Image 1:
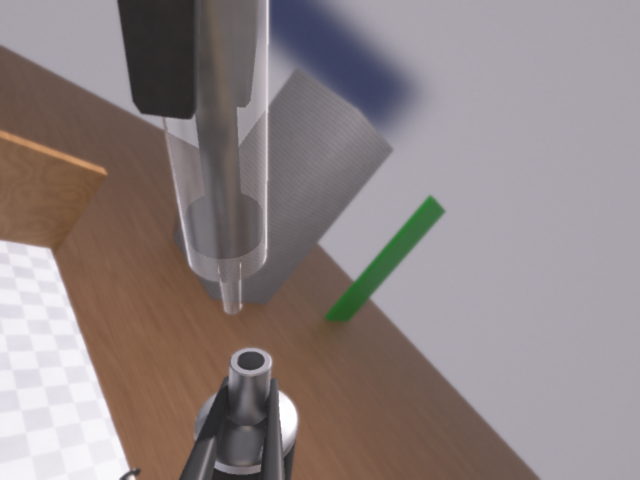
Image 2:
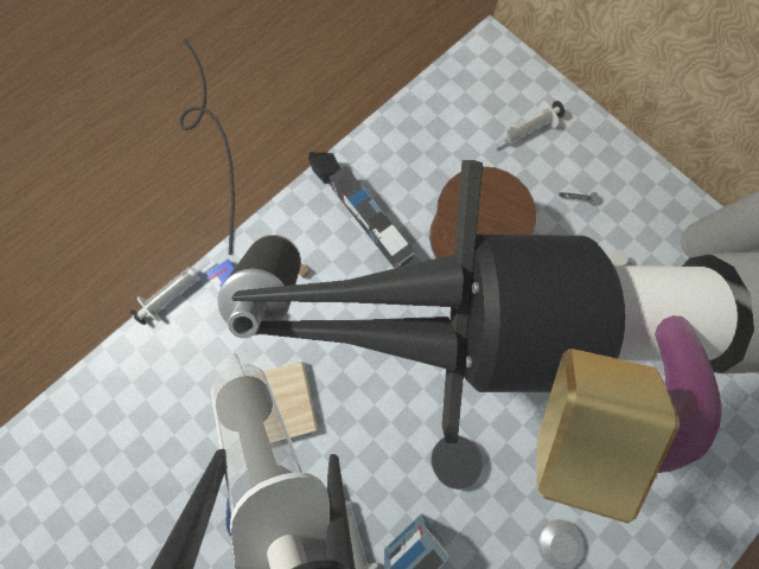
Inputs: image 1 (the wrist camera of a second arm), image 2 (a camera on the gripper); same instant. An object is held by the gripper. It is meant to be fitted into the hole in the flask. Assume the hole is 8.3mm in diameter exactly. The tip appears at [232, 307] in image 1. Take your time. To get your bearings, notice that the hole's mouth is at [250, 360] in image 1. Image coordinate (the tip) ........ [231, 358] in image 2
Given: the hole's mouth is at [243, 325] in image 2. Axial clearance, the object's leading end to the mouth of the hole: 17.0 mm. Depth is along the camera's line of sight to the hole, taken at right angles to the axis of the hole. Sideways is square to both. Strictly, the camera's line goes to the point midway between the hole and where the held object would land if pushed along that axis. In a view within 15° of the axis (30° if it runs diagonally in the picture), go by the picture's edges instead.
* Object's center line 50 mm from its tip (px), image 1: [219, 148]
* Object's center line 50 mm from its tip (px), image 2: [254, 441]
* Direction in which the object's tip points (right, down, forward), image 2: [-0.41, -0.32, 0.85]
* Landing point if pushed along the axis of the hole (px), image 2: [241, 338]
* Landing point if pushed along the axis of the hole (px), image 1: [231, 356]
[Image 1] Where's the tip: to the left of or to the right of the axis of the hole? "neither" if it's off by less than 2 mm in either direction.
Left
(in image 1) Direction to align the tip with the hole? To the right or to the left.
Right
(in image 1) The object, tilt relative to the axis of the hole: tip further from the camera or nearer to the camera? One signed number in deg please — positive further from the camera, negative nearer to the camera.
19.2
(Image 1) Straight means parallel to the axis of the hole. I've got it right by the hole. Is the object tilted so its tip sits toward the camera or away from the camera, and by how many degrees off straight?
Tip away from the camera, 19.2°
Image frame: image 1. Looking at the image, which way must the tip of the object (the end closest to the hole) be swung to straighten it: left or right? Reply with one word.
left
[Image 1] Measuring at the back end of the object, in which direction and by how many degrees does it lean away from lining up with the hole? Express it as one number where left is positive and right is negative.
+3.5°
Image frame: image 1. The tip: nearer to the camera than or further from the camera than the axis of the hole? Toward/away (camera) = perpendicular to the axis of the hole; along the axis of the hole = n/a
Further
